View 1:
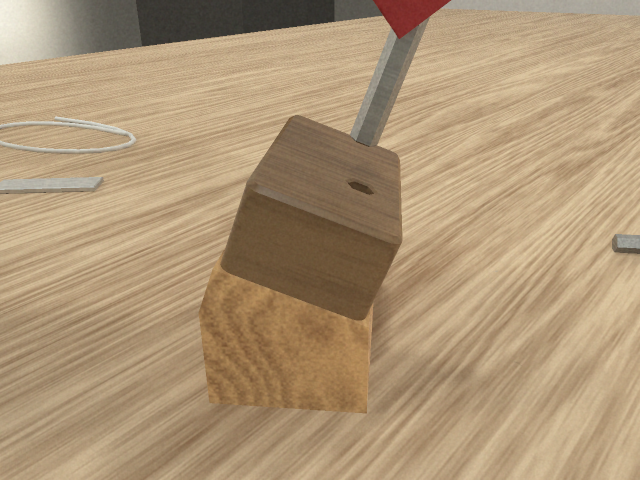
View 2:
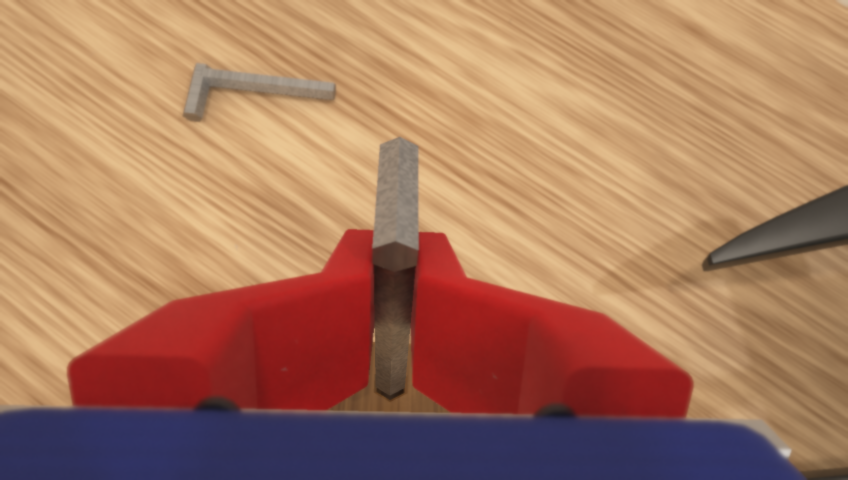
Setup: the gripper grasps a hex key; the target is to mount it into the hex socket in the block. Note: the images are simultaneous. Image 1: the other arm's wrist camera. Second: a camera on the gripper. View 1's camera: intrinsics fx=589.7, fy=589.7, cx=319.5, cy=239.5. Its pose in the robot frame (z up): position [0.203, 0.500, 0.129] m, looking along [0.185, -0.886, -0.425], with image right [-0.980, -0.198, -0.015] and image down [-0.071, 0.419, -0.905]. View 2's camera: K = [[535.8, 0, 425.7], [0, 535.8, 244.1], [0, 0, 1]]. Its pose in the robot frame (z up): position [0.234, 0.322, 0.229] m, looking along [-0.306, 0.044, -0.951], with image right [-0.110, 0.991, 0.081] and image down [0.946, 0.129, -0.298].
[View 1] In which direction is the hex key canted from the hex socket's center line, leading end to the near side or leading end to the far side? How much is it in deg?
1° to the near side
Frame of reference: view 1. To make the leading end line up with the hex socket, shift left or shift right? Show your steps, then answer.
Leading end at (362, 141), hex socket at (361, 186)
Gap along the axis ≈ 13.5 mm
Pushed straight in, it lands at (347, 180)
Its miss has a component of 15.6 px left
Scale that way ≈ 3.14 px/mm
Offset = 15.6 / 3.14 = 5.0 mm
Final answer: right
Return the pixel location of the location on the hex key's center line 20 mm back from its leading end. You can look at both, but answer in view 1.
(387, 79)
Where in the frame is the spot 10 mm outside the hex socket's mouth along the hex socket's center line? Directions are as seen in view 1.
(373, 158)
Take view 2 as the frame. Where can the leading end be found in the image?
(390, 380)
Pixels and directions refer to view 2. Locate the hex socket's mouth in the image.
(390, 383)
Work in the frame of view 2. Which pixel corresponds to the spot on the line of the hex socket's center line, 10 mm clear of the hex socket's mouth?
(391, 369)
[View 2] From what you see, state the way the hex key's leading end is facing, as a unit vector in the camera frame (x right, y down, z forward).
[-0.07, 0.61, 0.79]
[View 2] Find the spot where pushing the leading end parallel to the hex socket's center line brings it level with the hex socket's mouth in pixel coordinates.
(389, 399)
